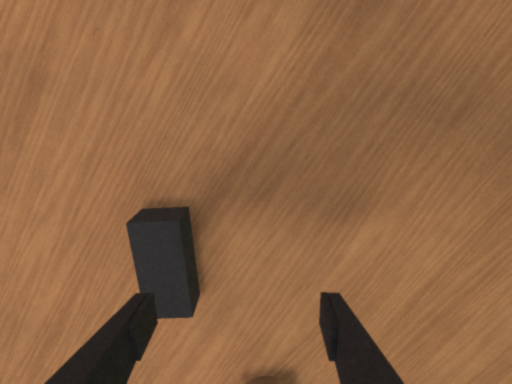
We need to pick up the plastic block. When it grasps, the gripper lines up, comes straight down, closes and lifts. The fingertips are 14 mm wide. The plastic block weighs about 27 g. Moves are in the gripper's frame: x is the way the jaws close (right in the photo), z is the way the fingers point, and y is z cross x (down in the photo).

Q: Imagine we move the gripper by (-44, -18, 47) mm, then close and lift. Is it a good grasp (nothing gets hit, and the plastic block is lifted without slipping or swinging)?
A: Yes.

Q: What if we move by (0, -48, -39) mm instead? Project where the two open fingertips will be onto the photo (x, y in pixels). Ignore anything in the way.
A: (67, 239) and (365, 237)

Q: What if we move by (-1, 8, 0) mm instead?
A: (155, 325) and (315, 324)

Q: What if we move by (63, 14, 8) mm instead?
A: (317, 323) and (468, 323)

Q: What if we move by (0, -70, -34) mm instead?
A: (58, 129) and (368, 124)

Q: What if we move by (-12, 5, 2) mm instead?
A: (128, 316) and (286, 315)

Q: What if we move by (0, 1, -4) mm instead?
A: (153, 315) and (321, 315)

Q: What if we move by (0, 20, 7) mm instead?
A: (167, 336) and (314, 335)
